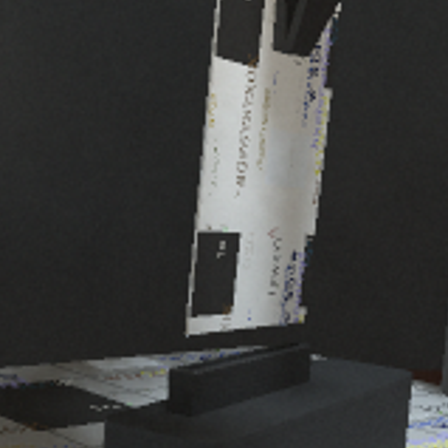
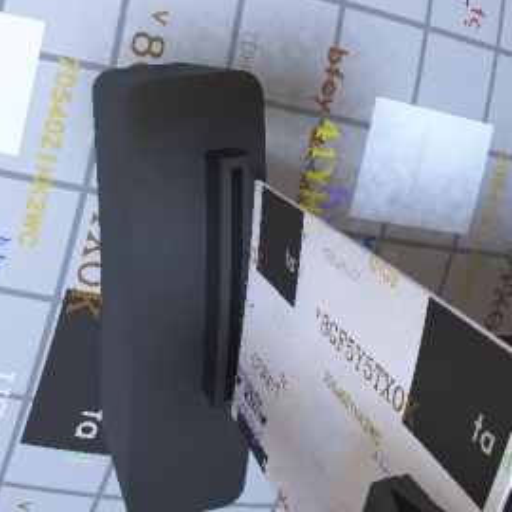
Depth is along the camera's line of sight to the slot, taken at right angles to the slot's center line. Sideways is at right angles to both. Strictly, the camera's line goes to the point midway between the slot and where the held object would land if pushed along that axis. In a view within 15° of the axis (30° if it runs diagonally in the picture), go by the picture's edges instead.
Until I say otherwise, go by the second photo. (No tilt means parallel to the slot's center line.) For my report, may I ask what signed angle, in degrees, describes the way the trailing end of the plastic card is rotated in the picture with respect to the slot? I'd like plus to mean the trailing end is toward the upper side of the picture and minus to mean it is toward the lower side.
-2.1°

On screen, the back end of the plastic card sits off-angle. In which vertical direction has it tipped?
Down

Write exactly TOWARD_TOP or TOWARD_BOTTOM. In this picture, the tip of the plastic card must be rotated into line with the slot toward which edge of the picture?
TOWARD_BOTTOM

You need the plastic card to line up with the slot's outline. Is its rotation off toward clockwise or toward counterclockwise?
It's off toward clockwise.
